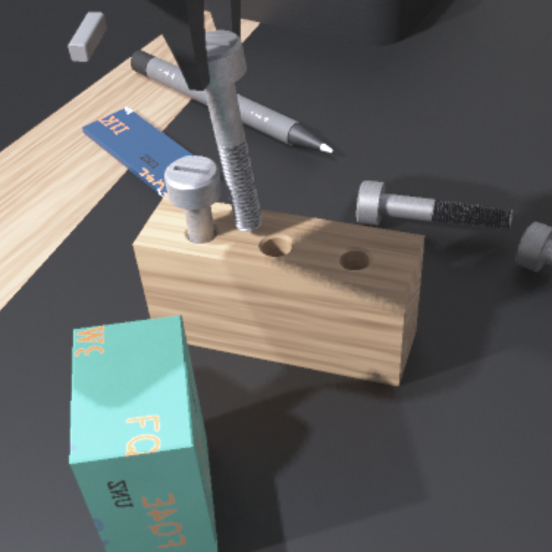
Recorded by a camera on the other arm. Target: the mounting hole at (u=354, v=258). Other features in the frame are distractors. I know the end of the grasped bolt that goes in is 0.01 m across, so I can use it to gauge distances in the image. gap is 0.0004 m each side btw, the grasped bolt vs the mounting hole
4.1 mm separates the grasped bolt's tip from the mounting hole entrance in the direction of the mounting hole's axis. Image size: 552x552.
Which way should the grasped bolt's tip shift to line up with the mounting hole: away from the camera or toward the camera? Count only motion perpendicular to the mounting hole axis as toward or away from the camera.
Toward
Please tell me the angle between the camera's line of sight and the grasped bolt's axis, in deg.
55
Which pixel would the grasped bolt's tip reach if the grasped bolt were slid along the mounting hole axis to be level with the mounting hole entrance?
(250, 233)
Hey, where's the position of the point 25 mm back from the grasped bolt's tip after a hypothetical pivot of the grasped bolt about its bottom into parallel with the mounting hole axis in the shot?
(242, 164)
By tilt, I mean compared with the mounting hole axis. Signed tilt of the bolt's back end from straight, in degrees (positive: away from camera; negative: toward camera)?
+2°
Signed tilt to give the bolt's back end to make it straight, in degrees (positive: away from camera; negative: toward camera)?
-2°
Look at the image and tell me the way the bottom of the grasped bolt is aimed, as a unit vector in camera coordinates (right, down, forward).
[0.14, 0.65, 0.74]
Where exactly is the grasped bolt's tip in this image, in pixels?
(249, 223)
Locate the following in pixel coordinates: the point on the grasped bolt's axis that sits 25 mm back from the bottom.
(236, 163)
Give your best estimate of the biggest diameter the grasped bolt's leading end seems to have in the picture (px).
26
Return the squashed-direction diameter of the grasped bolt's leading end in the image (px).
16
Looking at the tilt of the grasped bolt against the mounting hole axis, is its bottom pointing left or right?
Right
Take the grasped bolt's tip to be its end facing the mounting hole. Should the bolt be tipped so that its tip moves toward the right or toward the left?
Its tip should move toward the left.
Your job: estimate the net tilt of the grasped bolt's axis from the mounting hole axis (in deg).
6
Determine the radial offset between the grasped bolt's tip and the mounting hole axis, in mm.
40.7
